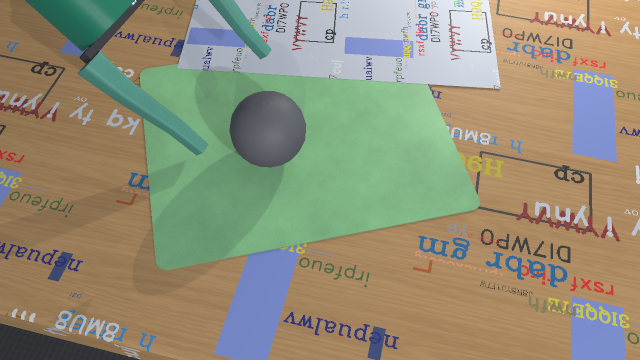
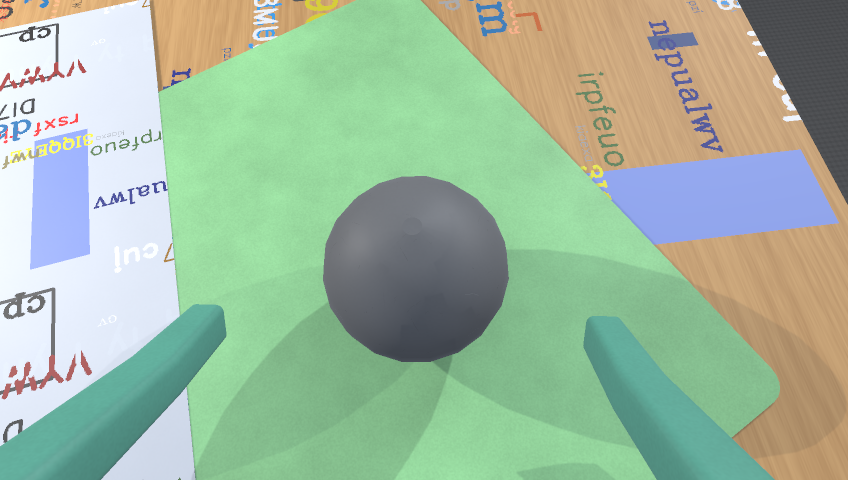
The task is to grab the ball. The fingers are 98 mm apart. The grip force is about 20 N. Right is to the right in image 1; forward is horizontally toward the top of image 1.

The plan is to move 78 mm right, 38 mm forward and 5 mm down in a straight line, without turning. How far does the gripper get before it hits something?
About 33 mm
